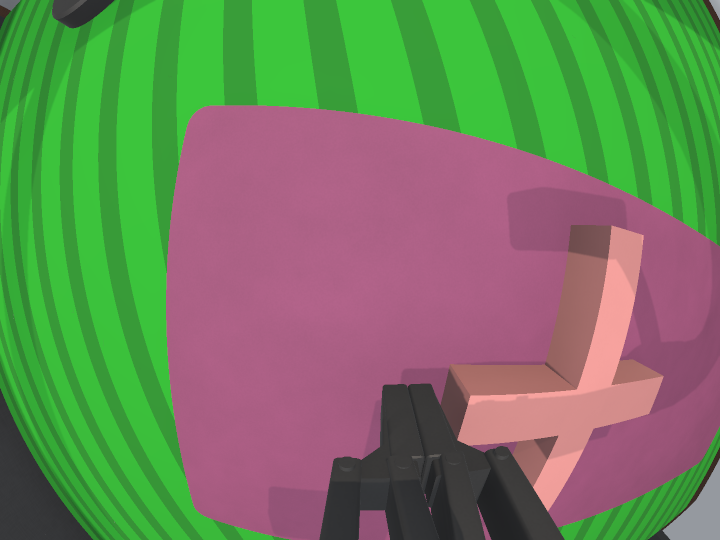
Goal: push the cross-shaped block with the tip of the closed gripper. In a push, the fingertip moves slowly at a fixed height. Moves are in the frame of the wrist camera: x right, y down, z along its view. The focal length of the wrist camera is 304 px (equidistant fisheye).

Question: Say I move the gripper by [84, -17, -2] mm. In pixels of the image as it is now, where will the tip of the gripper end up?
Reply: [580, 349]

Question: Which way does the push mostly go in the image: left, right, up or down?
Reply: right

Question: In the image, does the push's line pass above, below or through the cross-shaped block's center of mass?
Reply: Above it

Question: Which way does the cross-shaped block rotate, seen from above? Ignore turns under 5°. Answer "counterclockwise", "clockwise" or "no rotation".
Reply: clockwise
